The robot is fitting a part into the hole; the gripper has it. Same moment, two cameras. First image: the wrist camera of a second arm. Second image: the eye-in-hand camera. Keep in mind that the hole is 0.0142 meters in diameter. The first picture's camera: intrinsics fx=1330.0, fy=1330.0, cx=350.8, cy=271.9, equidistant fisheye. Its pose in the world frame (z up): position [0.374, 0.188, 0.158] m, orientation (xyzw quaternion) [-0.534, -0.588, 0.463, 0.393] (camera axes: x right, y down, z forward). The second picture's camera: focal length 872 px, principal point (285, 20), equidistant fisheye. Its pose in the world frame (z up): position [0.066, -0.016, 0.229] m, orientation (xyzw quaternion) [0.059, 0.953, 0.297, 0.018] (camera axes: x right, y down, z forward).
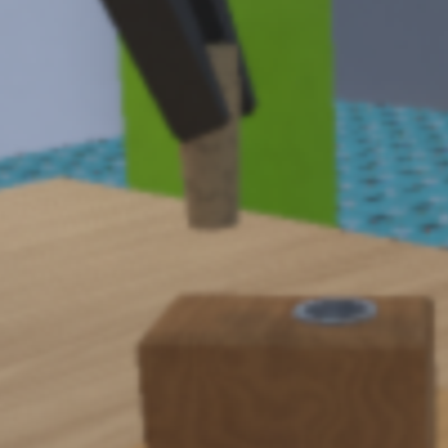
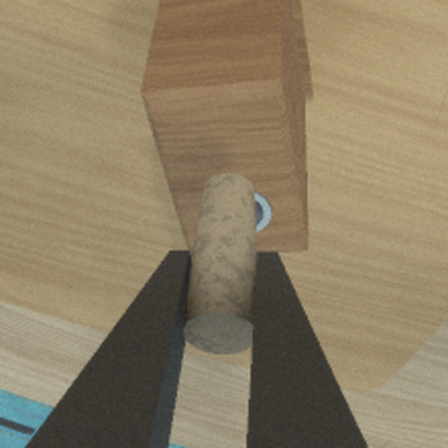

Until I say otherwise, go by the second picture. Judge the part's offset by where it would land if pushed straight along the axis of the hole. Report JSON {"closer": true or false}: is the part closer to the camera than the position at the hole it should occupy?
{"closer": true}
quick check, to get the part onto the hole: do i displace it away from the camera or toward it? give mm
away from the camera, 27 mm
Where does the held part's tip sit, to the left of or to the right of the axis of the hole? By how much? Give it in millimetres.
Left, 2 mm
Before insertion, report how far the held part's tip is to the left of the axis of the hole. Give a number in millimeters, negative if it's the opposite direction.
2
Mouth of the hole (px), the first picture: (335, 309)
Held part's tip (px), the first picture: (213, 224)
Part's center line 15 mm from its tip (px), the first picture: (210, 157)
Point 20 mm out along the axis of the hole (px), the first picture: (332, 219)
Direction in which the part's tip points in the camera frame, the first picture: [0.03, 0.96, 0.26]
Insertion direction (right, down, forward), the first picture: [0.03, 0.96, 0.26]
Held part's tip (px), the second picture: (229, 191)
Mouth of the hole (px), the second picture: (236, 213)
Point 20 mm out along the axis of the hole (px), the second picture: (233, 272)
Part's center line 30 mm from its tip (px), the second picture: (222, 297)
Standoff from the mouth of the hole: 18 mm
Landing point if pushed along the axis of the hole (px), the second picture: (232, 136)
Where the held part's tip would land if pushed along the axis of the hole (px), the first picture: (218, 304)
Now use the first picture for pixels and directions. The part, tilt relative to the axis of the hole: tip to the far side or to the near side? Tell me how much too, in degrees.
0°
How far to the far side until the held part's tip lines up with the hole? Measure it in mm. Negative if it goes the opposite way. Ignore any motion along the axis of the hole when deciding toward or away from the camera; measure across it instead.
-8
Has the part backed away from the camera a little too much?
Yes
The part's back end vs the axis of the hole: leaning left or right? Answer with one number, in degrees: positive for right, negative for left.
0
